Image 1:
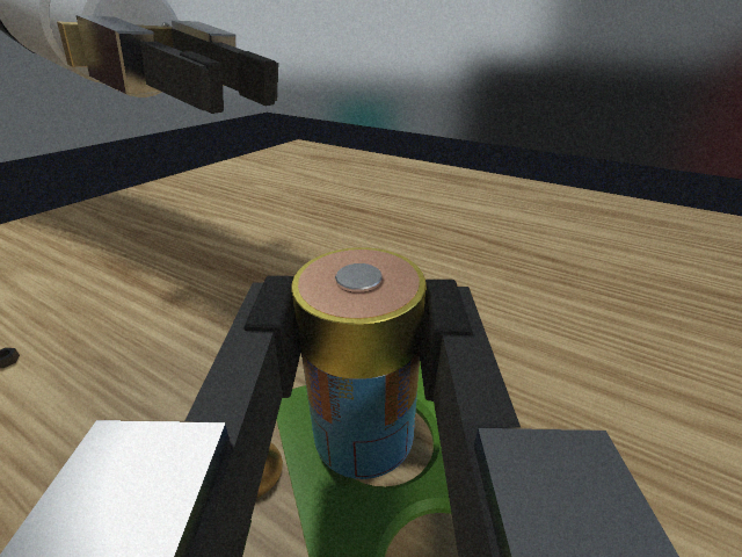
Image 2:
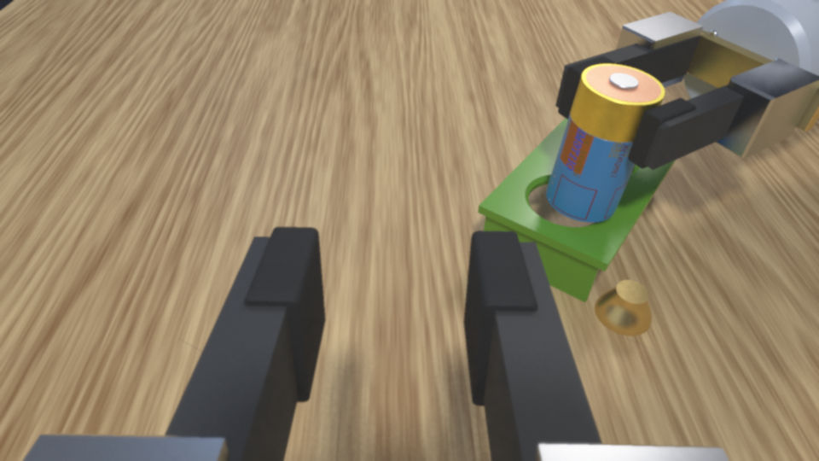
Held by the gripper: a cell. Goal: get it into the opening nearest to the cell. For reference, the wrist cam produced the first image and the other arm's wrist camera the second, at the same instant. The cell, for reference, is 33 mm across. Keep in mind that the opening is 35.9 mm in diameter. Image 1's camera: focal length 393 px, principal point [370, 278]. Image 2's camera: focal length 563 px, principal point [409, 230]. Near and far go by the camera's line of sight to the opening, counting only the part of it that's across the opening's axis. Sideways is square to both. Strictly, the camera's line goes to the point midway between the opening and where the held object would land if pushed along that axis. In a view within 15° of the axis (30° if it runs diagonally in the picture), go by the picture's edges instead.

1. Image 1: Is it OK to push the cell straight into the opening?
No. Tilt the cell's back end 2 degrees further from the camera, pivoting on its tip. Shift the cell 6 mm to the right and 2 mm further from the camera. Then guide it straight in.
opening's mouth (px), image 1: [381, 432]
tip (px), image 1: [363, 431]
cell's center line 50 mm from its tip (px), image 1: [360, 314]
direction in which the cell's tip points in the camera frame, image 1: [0.01, 0.83, 0.56]
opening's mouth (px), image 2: [566, 199]
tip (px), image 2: [580, 199]
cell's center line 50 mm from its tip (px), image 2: [614, 107]
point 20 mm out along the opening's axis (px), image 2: [575, 165]
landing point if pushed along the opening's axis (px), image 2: [578, 204]
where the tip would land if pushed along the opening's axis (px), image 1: [363, 437]
